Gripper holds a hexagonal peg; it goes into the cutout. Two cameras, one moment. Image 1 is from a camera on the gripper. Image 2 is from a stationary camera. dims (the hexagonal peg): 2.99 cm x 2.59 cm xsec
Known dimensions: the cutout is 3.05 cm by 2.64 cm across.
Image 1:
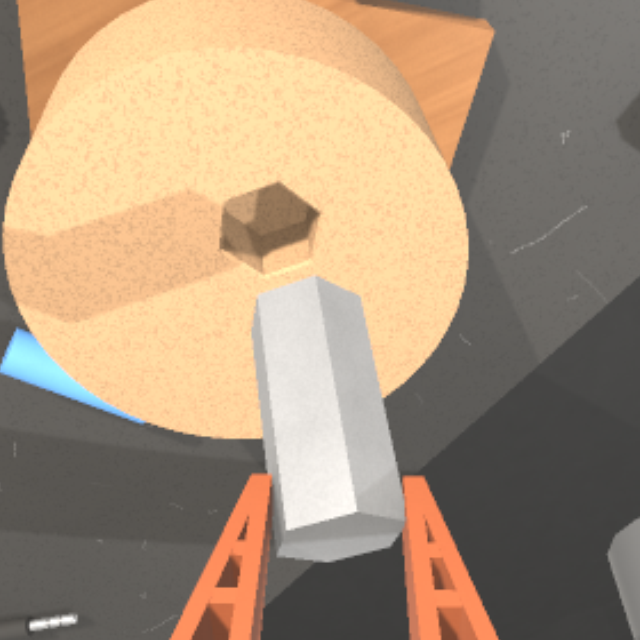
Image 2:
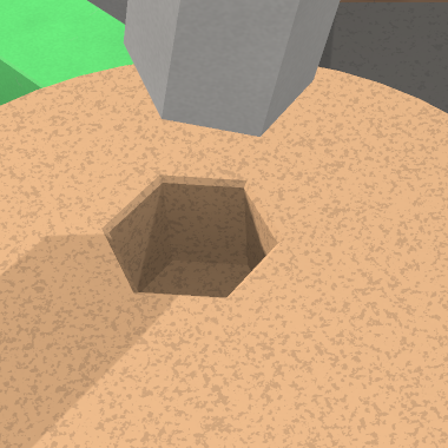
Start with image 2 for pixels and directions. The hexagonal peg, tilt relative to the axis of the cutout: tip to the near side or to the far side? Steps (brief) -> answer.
Tip at (220, 61)
10 mm back along its center line: (229, 18)
If it were straight, that would be at (216, 9)
The difference has a component of 8.2 px to the near side
At about 4.21 px/mm, that's 8.2 / 4.21 = 1.9 mm
Its back end leans asin(1.9 / 10) = 11° that way, so its tip points to the far side
Final answer: Far side
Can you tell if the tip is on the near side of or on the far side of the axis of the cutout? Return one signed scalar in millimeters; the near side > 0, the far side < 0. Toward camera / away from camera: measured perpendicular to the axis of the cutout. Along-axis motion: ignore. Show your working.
Image 2: tip at (220, 61), cutout at (192, 234)
Image 1: tip at (304, 314), cutout at (270, 233)
Let g be the gap along the axis, d the offset away from image 2's camera, and s the offset to the right in image 2
s ≈ 6.9 mm
In image 2 it looks 26.4 mm out along the axis: 0.67 g + 0.75 d - 0.02 s = 26.4
In image 1 it looks 20.4 mm out along the axis: 0.52 g - 0.74 d + 0.43 s = 20.4
Solving: g = 36.9 mm, d = 2.4 mm
Final answer: -2.4
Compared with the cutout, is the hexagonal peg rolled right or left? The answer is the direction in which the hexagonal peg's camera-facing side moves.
Right
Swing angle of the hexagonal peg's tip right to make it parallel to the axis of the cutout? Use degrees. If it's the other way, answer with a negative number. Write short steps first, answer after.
Tip at (220, 61)
10 mm back along its center line: (229, 18)
If it were straight, that would be at (216, 9)
The difference has a component of 11.7 px right
At about 6.74 px/mm, that's 11.7 / 6.74 = 1.7 mm
Its back end leans asin(1.7 / 10) = 10° that way, so its tip points left
Final answer: 10
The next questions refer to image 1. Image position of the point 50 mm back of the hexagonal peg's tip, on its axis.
(334, 494)
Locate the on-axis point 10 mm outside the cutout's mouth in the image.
(272, 252)
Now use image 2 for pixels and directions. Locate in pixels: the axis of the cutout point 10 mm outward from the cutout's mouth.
(188, 195)
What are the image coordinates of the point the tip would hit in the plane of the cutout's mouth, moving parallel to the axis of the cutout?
(230, 221)
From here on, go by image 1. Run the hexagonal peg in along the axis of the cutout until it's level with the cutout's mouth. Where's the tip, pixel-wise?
(295, 236)
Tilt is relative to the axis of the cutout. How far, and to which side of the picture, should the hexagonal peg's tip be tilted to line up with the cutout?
3° to the right
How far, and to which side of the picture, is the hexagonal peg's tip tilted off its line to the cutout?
3° to the left
